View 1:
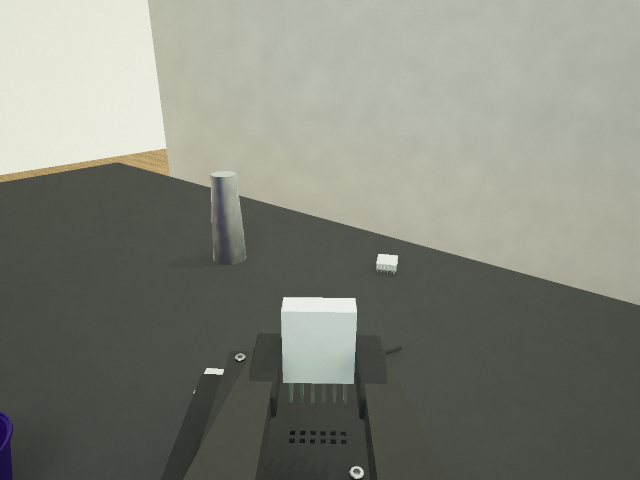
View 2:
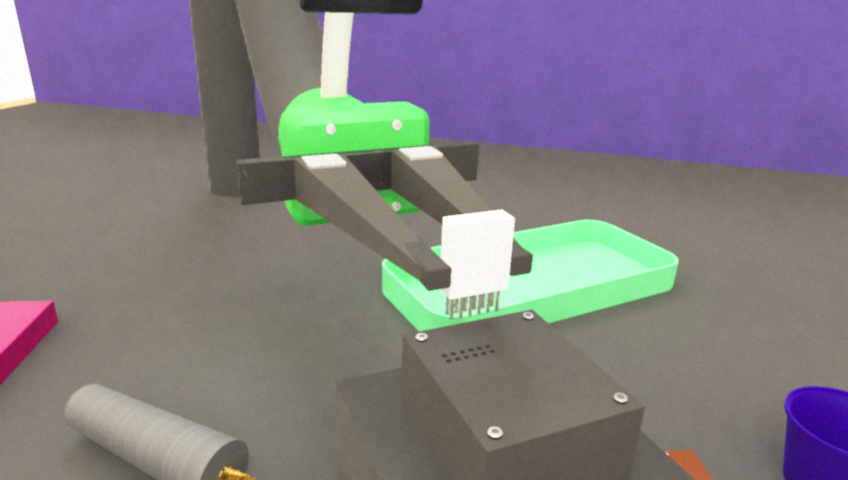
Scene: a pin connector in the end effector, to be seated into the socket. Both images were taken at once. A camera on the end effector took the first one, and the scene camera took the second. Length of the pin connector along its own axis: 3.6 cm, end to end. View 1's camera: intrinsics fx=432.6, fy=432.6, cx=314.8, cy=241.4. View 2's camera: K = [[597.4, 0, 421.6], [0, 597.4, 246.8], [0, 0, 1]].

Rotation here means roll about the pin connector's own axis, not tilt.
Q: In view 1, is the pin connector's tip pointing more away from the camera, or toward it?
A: away
